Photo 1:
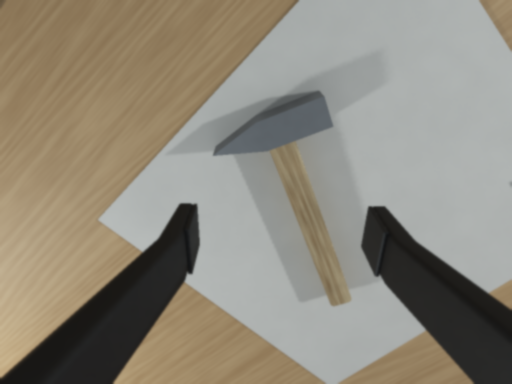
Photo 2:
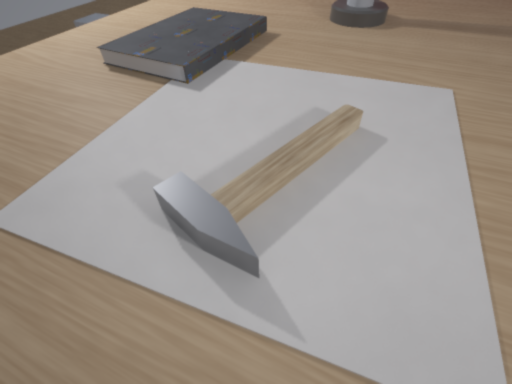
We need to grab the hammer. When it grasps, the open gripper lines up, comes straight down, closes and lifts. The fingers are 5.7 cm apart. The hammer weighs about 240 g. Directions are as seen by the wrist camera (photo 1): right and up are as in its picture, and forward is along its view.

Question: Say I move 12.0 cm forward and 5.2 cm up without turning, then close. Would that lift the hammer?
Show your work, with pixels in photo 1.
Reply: Open fingertips: (227, 132) and (310, 133)
Their height above the table: 0.7 cm
Way in: a finger hits the hammer at (314, 127).
Answer: No.
